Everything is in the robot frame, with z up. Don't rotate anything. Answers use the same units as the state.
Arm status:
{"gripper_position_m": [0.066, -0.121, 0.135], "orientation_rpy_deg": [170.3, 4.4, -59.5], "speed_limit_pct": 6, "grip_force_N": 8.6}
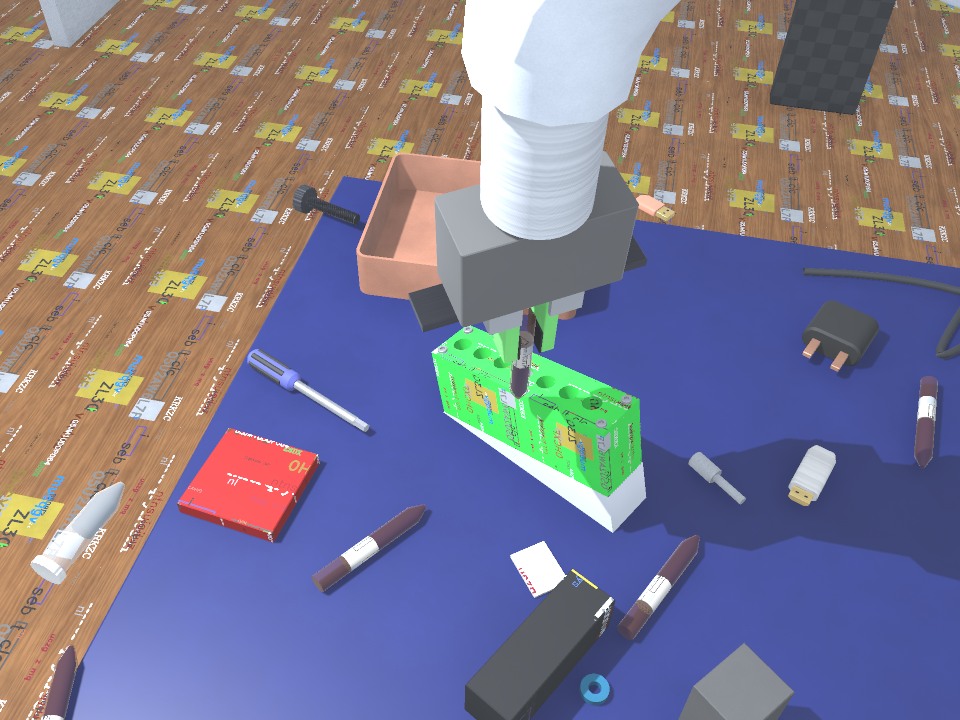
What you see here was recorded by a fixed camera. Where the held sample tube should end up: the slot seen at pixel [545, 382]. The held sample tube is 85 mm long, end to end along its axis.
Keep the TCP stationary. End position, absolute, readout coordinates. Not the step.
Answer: [0.066, -0.121, 0.135]
